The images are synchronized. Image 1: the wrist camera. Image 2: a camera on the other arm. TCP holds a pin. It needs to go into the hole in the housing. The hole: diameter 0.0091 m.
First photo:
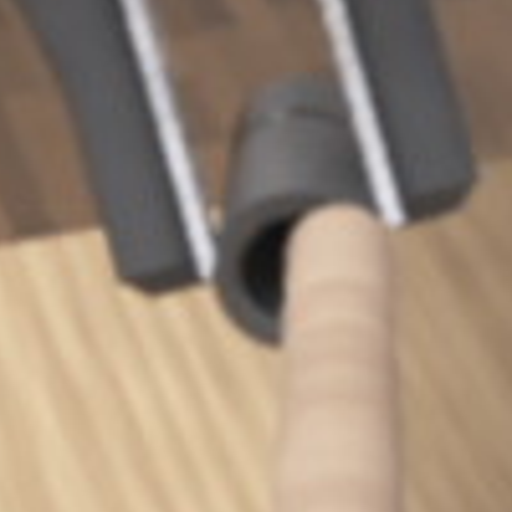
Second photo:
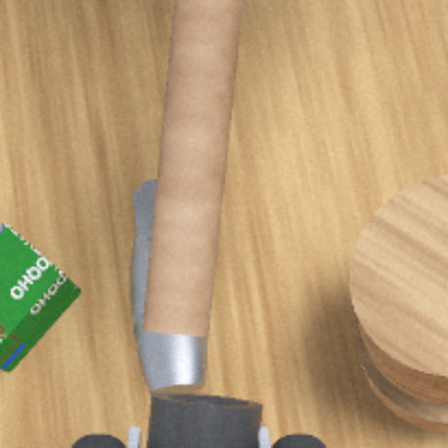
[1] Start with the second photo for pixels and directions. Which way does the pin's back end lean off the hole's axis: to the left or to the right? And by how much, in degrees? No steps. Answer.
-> Right, 1 deg
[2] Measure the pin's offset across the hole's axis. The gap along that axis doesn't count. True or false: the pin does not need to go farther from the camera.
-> False
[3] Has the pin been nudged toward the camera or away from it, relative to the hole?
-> Toward it
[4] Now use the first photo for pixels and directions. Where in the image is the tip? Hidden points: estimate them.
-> (340, 255)
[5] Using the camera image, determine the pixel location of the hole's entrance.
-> (296, 273)
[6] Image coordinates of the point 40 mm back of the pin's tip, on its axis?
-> (338, 486)
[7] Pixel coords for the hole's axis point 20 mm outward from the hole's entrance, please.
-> (291, 367)
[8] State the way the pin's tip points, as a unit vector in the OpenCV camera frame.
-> [0.02, -0.43, 0.90]
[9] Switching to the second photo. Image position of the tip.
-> (175, 333)
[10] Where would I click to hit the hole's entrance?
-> (207, 399)
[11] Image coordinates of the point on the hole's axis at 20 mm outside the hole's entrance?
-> (222, 235)
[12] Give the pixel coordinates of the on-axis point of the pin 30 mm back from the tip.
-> (201, 75)
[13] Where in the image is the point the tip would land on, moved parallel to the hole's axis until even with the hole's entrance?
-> (169, 398)
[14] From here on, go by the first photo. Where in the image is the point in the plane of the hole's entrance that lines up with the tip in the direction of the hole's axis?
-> (340, 223)
